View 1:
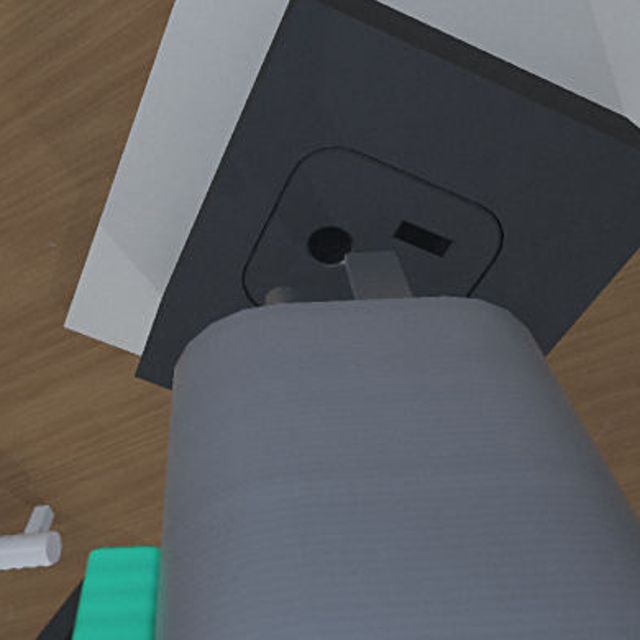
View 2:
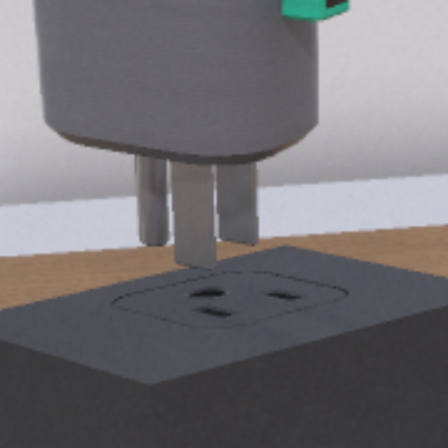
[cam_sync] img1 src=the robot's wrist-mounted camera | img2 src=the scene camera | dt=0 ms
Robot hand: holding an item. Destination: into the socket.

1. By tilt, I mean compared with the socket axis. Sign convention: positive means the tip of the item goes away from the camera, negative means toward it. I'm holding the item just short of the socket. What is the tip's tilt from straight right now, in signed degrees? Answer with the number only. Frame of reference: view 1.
-5

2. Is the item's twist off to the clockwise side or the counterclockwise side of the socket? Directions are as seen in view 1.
counterclockwise

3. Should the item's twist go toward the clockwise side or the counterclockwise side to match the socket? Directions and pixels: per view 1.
clockwise

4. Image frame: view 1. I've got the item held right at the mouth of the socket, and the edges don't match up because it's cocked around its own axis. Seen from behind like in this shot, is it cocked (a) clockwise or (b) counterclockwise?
b

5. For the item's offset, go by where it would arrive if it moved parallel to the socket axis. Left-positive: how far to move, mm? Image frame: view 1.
-6 mm

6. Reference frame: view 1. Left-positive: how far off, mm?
6 mm

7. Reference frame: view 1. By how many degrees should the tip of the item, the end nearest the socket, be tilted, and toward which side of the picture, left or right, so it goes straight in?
7° to the right
